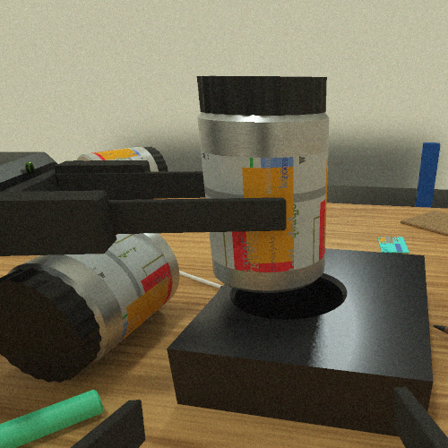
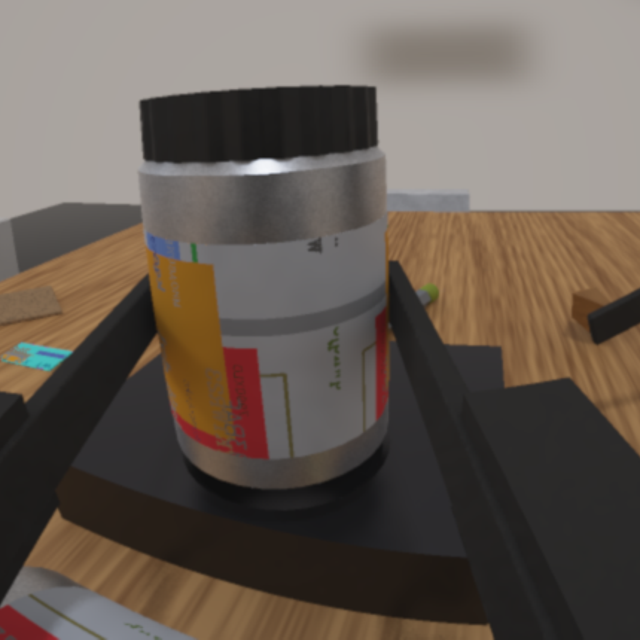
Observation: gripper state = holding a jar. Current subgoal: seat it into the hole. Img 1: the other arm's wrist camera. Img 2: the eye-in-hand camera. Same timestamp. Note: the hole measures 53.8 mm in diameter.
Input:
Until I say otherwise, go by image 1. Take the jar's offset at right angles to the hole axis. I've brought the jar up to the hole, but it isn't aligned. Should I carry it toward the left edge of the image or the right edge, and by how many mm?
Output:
The right edge, 9.1 mm

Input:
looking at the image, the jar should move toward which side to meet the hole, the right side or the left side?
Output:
the right side

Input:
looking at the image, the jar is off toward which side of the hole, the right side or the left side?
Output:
the left side
